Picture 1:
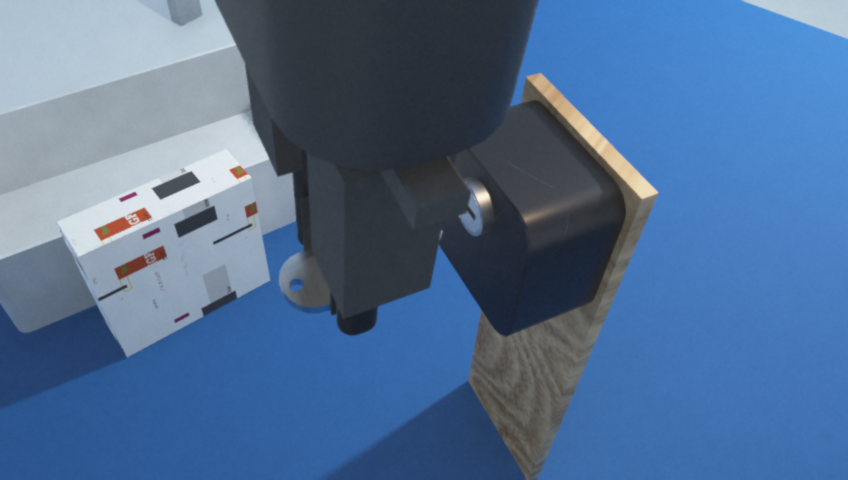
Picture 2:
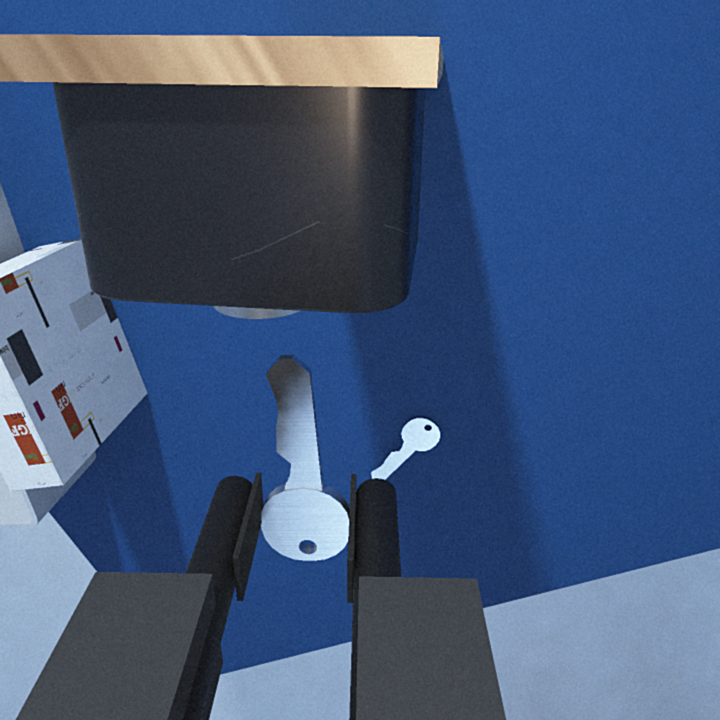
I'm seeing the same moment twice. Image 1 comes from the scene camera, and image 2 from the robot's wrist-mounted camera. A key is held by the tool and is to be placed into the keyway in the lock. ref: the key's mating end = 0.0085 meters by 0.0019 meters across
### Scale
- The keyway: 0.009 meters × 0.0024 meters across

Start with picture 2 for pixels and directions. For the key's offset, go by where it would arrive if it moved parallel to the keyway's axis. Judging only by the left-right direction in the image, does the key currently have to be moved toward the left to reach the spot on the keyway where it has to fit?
Yes
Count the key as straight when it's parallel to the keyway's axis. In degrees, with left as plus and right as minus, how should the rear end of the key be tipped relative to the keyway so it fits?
+4°
